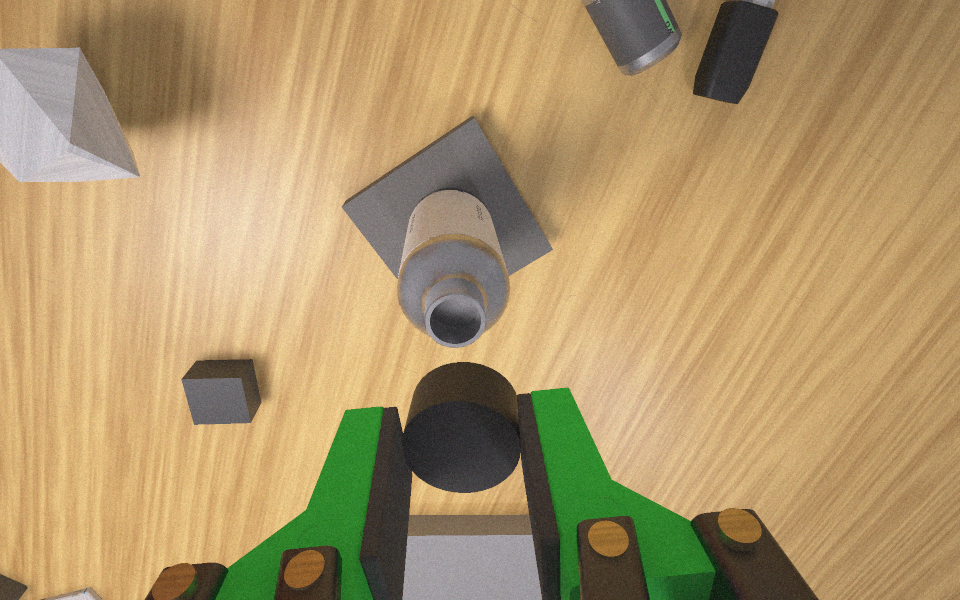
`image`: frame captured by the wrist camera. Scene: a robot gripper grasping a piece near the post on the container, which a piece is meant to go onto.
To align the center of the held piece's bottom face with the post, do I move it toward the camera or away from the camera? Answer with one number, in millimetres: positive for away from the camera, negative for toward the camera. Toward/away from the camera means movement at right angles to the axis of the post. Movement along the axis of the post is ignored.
+0.8
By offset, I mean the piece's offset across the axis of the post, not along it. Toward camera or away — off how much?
0.8 mm toward the camera.
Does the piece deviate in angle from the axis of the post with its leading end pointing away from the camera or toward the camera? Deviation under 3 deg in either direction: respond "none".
none
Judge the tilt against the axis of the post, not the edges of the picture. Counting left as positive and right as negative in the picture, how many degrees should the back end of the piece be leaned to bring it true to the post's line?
-6.1°
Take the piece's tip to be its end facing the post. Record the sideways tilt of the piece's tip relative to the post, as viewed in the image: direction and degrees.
Right, 6.1°
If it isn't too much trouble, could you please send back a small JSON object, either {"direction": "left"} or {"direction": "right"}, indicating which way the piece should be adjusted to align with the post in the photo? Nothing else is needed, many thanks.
{"direction": "left"}
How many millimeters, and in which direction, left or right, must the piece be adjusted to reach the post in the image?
1.1 mm, left
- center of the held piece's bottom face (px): [465, 405]
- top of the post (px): [455, 321]
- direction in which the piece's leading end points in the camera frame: [0.04, -0.44, 0.90]
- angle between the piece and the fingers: 6.5 deg
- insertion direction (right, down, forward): [-0.07, -0.43, 0.90]
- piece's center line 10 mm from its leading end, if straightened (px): [467, 441]
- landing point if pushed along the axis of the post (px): [459, 318]
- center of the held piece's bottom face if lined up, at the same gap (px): [460, 409]
